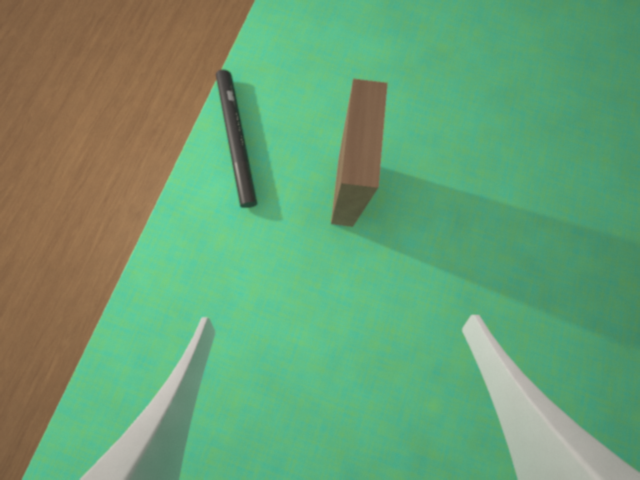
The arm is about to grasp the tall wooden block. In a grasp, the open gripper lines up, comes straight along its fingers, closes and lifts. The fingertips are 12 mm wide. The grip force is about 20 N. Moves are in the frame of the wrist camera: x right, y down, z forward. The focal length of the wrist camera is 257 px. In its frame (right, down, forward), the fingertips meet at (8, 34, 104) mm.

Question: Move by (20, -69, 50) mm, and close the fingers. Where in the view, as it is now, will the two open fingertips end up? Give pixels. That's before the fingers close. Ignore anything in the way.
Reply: (281, 180) and (453, 180)

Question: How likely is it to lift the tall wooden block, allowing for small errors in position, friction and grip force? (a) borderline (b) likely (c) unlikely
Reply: b

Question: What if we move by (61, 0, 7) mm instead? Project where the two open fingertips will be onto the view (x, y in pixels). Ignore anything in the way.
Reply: (361, 319) and (596, 316)

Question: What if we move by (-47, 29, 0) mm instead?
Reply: (94, 396) and (351, 392)
